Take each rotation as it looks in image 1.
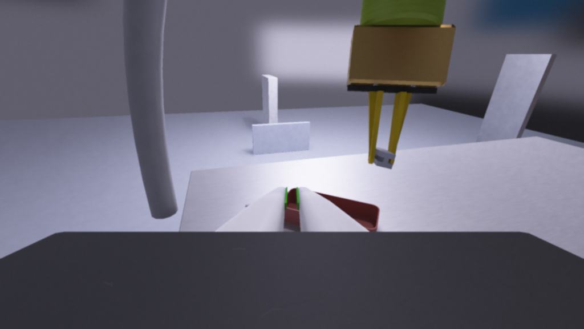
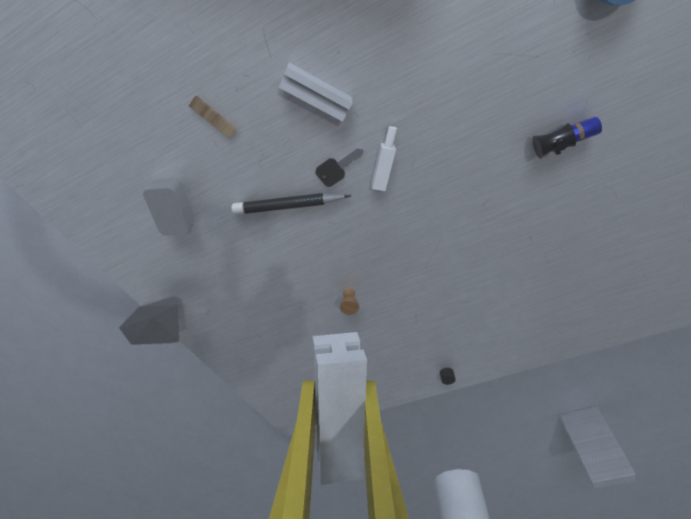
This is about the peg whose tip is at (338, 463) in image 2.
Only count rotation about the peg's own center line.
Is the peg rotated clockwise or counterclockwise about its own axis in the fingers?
Clockwise
